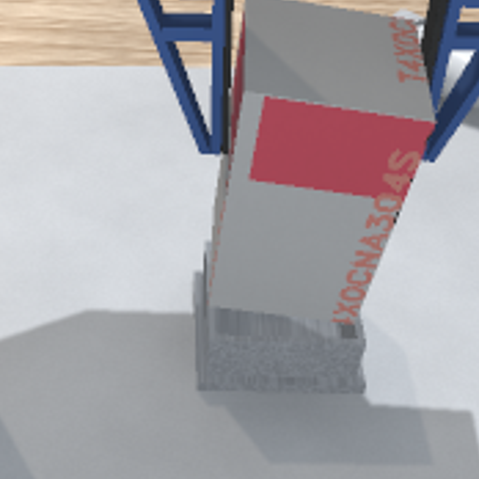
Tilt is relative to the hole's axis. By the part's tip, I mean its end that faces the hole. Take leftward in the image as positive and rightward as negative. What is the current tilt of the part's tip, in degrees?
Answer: 4°
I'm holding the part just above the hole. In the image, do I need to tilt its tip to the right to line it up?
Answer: Yes
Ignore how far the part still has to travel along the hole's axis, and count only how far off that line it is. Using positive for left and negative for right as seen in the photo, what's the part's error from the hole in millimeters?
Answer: +1 mm
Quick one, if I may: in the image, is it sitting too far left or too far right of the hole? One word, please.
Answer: left
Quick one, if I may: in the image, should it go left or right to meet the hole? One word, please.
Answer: right
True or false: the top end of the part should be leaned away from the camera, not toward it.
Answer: True
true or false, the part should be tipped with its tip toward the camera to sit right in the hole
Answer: true
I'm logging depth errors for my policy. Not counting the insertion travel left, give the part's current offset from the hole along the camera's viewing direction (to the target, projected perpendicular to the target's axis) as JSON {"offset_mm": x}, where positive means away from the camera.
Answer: {"offset_mm": -13}
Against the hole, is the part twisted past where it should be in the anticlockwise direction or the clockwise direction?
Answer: clockwise
